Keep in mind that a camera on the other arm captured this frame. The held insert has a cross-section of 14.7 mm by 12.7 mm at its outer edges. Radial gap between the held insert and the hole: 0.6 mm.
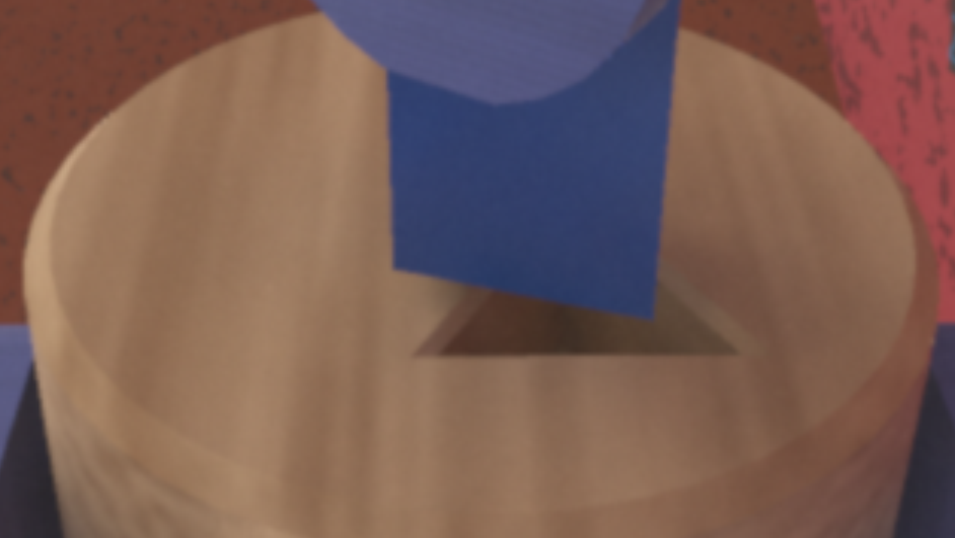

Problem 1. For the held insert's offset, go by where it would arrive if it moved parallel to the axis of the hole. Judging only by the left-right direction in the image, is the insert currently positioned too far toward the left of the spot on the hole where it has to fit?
Yes

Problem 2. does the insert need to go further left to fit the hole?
no

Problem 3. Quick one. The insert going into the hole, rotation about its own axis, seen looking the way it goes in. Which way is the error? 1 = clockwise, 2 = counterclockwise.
1

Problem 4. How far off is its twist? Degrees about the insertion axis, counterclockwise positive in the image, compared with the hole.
-18

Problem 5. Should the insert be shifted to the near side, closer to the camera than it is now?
Yes

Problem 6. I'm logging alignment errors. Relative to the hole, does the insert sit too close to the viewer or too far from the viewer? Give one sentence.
It sits too far from the viewer.
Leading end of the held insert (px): [539, 246]
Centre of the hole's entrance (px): [583, 289]
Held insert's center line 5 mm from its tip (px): [541, 176]
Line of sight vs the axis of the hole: 51 degrees
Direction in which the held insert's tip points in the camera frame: [0.00, 0.83, 0.55]
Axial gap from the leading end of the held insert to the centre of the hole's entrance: 1.6 mm
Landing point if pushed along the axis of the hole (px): [538, 268]
